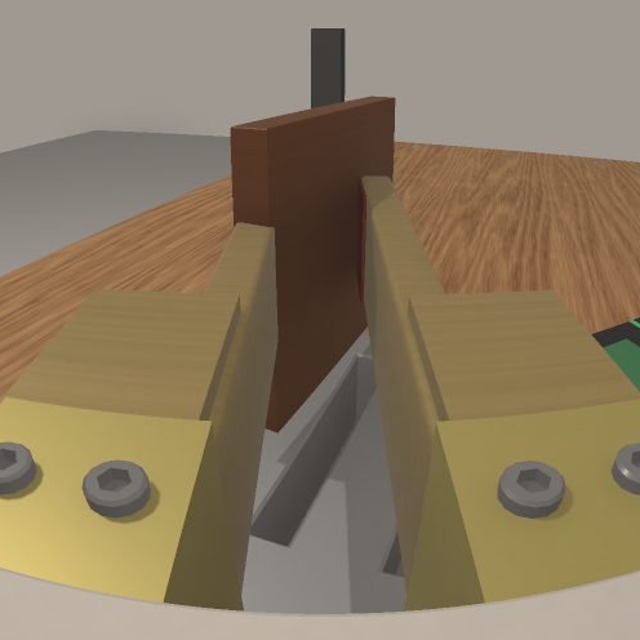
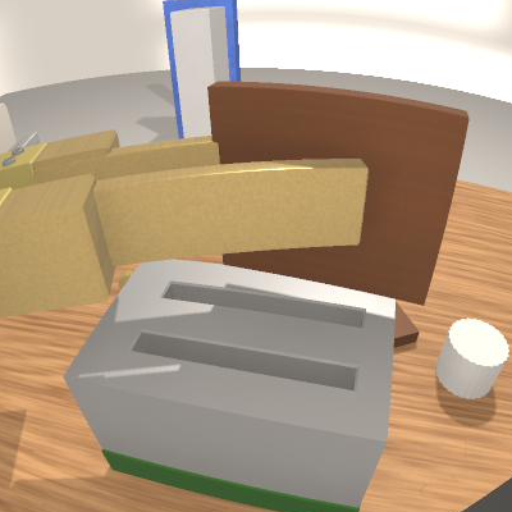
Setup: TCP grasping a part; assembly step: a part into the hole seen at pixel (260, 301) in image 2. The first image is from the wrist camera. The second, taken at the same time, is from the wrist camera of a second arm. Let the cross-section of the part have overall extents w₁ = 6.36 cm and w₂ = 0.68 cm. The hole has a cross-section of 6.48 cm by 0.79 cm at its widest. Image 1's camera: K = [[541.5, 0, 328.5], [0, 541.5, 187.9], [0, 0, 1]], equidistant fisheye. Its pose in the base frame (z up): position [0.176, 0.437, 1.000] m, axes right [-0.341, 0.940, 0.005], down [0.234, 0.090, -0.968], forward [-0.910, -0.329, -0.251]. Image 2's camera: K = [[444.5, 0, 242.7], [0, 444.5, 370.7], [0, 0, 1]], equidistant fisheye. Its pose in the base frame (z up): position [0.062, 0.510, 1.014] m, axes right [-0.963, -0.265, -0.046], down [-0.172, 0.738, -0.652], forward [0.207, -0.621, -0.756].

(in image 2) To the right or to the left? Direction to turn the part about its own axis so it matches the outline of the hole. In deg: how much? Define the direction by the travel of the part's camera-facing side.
right, 5°
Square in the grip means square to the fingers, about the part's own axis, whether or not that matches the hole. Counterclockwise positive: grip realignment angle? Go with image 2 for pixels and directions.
+25°
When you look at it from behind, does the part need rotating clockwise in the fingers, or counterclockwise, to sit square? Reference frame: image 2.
counterclockwise
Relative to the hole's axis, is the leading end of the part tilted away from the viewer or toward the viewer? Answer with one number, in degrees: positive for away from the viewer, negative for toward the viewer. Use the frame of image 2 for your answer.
0
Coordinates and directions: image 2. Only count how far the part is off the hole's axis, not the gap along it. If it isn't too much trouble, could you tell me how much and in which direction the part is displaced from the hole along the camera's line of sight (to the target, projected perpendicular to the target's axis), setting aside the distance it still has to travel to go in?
4 mm away from the camera
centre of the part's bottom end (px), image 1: (330, 352)
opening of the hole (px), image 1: (331, 430)
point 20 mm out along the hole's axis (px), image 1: (331, 354)
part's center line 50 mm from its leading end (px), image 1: (332, 144)
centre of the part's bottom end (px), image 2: (323, 277)
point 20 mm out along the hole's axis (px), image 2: (259, 249)
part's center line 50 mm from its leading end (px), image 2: (334, 119)
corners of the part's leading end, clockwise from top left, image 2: (231, 253), (424, 292), (423, 306), (223, 265)
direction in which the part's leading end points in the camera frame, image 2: [0.05, 0.65, 0.76]
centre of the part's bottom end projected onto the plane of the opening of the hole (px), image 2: (321, 297)
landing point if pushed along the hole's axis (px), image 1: (330, 380)
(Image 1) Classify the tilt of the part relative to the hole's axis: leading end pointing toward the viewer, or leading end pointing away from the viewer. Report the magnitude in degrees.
0°
